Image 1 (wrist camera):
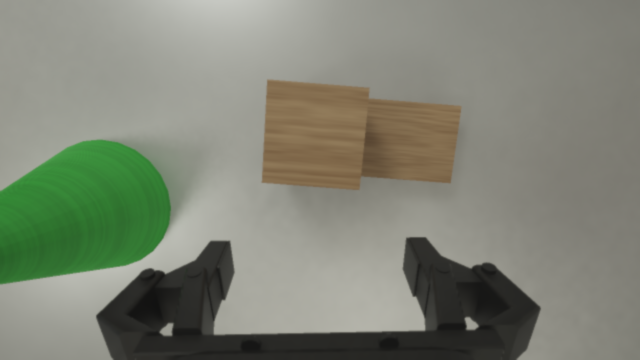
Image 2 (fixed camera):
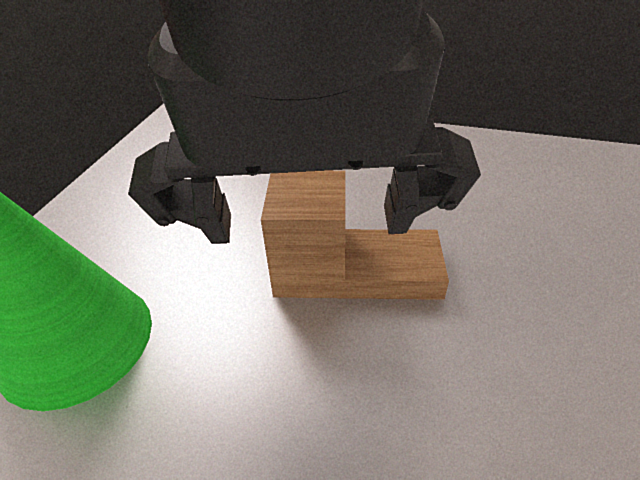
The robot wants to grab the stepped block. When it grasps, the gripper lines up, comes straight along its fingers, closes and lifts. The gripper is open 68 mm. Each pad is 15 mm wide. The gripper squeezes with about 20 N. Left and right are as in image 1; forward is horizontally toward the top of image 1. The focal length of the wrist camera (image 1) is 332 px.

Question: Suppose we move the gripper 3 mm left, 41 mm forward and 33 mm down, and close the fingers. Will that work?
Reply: Yes.

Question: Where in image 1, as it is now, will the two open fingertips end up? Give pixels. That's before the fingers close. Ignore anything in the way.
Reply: (240, 147) and (383, 145)

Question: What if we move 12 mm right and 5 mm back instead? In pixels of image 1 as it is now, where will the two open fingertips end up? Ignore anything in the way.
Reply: (263, 269) and (433, 266)

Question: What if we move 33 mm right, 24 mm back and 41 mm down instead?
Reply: (316, 270) and (444, 268)

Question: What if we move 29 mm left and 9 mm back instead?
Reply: (160, 277) and (330, 274)

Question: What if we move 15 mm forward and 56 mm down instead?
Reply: (256, 191) and (378, 189)
